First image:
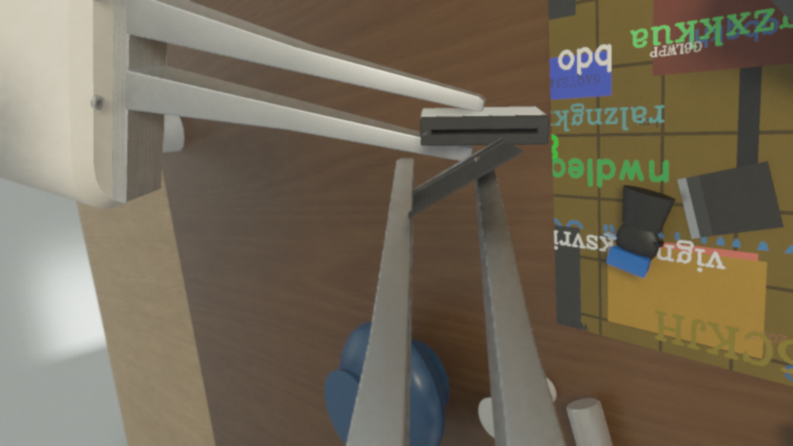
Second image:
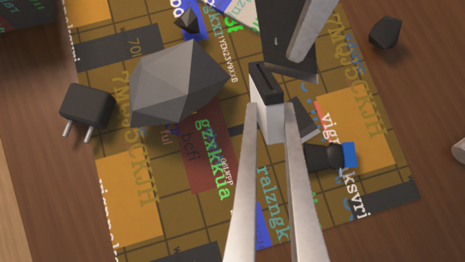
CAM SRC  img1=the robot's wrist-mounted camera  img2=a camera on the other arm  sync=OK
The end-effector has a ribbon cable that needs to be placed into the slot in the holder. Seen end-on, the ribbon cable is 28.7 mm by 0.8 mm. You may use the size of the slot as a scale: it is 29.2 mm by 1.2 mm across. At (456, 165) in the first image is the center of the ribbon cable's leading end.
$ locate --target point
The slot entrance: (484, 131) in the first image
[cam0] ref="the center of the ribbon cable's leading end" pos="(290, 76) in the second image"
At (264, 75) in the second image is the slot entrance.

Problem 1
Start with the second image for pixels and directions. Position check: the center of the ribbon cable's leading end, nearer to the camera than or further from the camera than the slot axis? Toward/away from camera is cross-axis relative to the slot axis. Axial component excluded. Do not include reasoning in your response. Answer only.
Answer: Nearer

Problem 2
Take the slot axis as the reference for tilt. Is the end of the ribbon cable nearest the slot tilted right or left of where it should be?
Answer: right

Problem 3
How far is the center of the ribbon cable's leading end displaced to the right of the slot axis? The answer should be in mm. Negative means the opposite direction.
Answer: +10.7

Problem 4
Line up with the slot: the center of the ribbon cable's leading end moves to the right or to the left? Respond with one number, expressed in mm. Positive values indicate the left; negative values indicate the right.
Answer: +10.7

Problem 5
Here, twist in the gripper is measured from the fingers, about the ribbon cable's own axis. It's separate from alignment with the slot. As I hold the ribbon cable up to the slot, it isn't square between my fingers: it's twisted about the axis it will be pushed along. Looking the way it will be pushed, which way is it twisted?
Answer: Counterclockwise

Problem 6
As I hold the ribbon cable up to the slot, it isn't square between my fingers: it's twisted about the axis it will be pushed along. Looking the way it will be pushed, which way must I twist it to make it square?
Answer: Clockwise

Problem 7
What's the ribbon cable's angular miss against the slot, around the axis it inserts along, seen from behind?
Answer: 30.0 degrees counterclockwise

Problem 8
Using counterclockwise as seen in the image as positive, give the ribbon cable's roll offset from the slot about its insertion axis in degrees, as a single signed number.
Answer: 30.0

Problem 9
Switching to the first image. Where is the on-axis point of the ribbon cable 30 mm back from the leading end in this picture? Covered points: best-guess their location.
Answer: (462, 179)

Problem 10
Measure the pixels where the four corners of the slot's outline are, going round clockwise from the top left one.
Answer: (431, 130), (537, 128), (537, 133), (431, 134)

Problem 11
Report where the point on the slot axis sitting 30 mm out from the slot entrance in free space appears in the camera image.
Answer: (493, 152)

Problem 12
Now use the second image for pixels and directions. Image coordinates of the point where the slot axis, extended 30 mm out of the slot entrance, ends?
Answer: (260, 1)

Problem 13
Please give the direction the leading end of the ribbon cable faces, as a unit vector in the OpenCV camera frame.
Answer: [0.20, 0.83, 0.51]

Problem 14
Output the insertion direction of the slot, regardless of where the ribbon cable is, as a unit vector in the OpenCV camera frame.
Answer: [0.09, 0.84, 0.53]

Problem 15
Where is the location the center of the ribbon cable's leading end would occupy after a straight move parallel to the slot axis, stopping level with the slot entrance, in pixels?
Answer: (290, 79)

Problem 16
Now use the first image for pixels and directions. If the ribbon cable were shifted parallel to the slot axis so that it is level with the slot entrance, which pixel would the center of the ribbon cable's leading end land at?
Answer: (456, 164)

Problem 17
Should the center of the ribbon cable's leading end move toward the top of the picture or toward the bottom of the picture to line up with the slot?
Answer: Up

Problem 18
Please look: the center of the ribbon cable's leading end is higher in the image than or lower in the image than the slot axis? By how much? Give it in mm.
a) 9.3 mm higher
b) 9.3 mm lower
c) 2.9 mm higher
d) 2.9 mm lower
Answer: b
